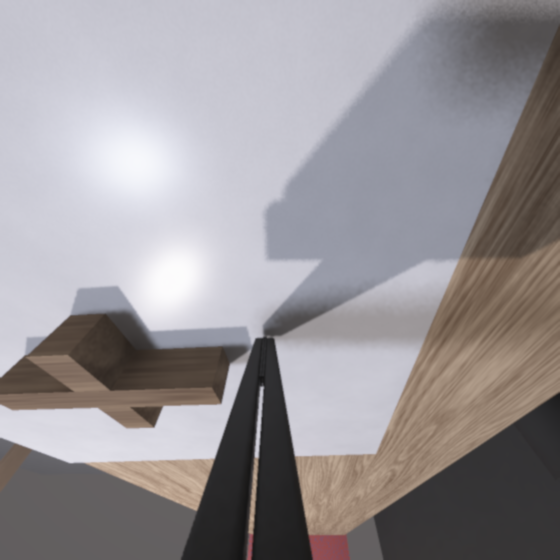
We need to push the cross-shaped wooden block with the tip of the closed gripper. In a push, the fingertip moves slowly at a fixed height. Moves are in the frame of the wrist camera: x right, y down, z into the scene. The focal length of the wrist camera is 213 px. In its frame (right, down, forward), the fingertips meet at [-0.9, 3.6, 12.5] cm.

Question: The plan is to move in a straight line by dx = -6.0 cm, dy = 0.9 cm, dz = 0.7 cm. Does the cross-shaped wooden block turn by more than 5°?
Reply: No

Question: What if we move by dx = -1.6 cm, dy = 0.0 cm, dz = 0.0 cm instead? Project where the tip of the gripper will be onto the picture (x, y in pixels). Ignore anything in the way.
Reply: [238, 342]

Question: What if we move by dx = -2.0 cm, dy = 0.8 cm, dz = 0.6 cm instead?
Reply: [233, 352]

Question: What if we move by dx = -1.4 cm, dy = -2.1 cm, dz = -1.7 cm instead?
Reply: [234, 309]

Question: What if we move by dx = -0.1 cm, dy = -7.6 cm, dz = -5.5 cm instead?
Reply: [250, 158]
